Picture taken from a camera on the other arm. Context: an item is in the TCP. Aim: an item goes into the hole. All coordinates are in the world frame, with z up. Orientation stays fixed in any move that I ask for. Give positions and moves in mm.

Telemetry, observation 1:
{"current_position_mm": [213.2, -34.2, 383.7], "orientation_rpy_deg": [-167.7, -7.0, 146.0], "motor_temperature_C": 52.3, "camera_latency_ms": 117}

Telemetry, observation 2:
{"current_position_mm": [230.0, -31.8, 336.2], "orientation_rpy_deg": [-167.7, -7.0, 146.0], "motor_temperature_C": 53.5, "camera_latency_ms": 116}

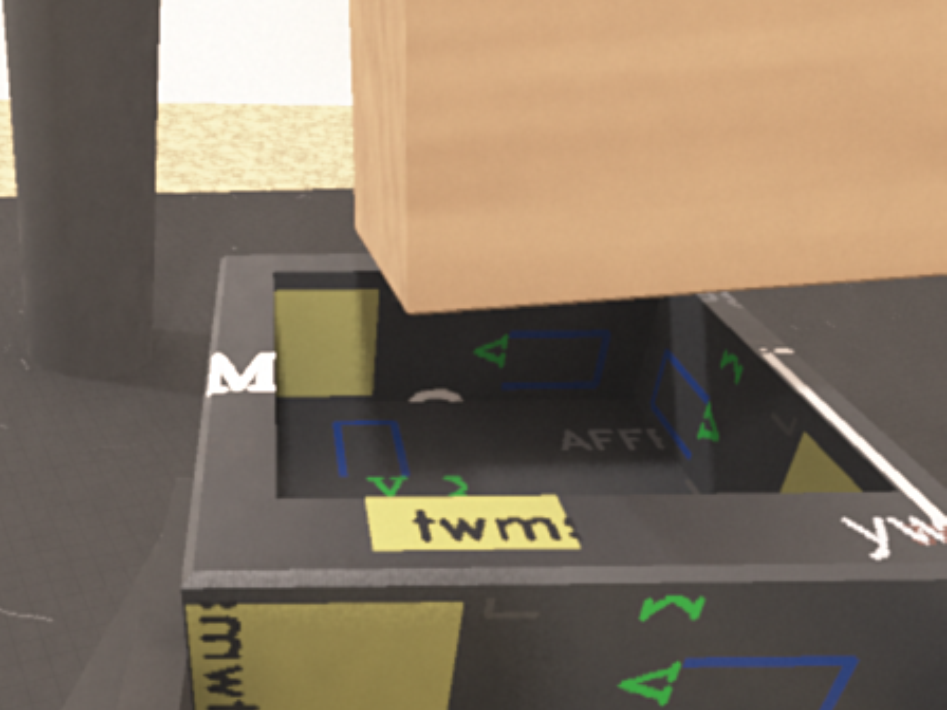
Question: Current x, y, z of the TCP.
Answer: [230.0, -31.8, 336.2]

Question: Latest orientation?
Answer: [-167.7, -7.0, 146.0]
